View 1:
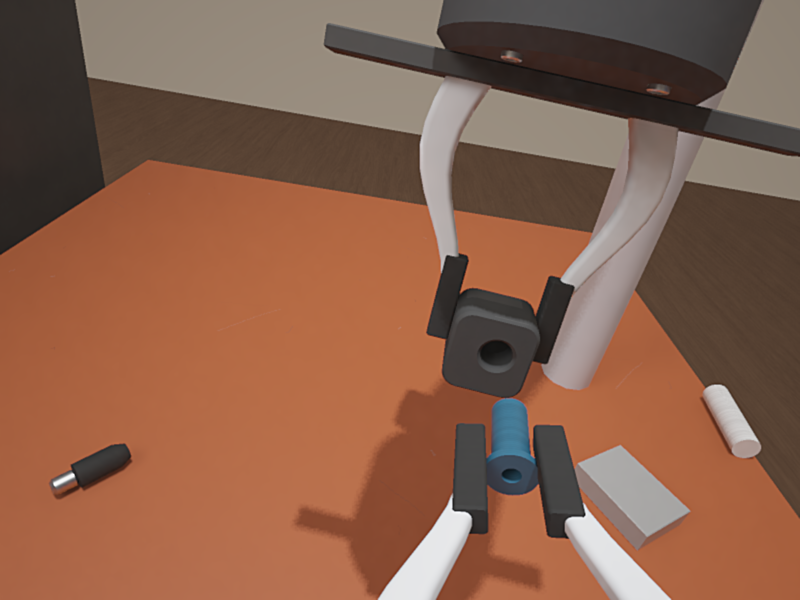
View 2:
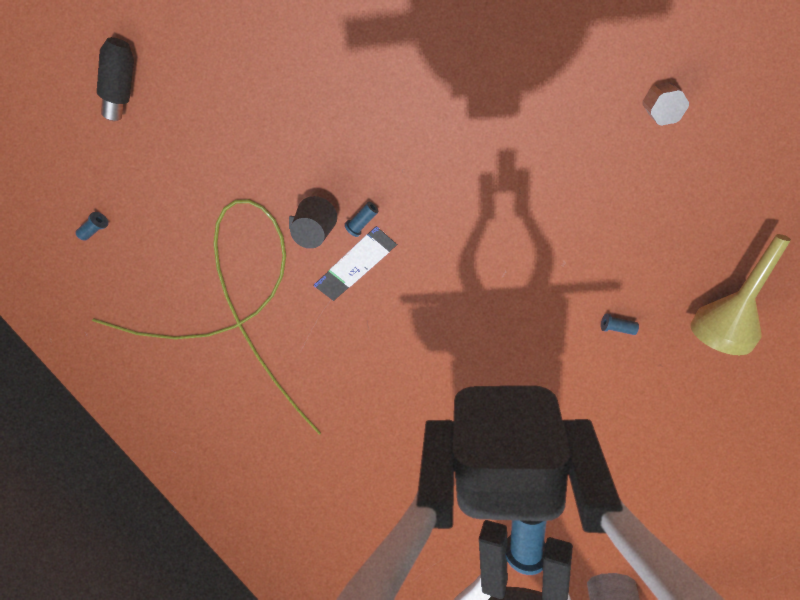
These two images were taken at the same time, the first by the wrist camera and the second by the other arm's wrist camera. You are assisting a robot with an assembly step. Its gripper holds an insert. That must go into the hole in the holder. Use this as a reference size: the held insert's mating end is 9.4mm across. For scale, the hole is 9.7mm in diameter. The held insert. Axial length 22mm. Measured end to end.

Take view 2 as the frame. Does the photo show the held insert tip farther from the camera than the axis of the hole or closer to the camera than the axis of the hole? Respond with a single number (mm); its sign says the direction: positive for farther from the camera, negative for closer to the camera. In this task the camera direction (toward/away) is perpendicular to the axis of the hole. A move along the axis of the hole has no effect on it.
5.7

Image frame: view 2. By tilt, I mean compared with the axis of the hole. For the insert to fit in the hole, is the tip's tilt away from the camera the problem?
No

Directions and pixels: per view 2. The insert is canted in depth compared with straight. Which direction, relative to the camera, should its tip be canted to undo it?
Away from the camera
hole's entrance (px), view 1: (496, 356)
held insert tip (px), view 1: (509, 412)
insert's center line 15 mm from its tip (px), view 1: (510, 453)
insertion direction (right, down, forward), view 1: [0.14, -0.42, 0.90]
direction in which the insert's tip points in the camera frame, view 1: [0.17, -0.46, 0.87]
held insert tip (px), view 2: (529, 509)
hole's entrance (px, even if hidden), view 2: (515, 478)
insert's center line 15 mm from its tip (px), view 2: (527, 540)
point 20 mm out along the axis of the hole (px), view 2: (515, 529)
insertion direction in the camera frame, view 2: [-0.11, -0.86, -0.50]
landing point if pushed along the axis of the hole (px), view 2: (531, 462)
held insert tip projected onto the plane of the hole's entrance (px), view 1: (506, 374)

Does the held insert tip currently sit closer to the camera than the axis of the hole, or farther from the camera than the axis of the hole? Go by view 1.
farther

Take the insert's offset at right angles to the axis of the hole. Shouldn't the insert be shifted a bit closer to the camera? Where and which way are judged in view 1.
Yes
